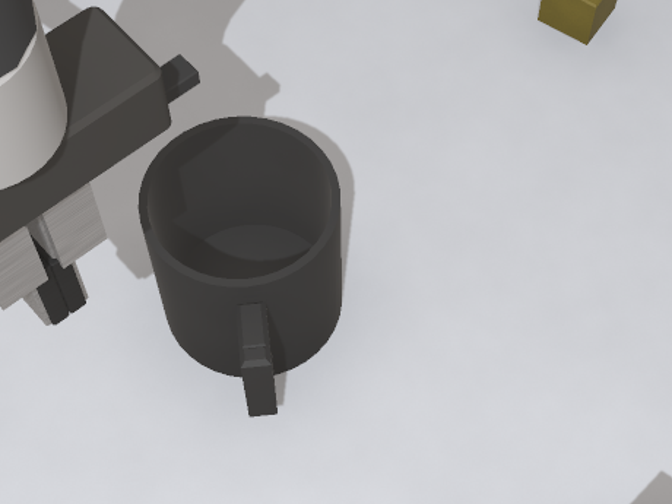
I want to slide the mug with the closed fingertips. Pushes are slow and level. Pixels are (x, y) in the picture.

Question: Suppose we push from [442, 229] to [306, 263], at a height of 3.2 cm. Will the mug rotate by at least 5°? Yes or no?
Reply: No
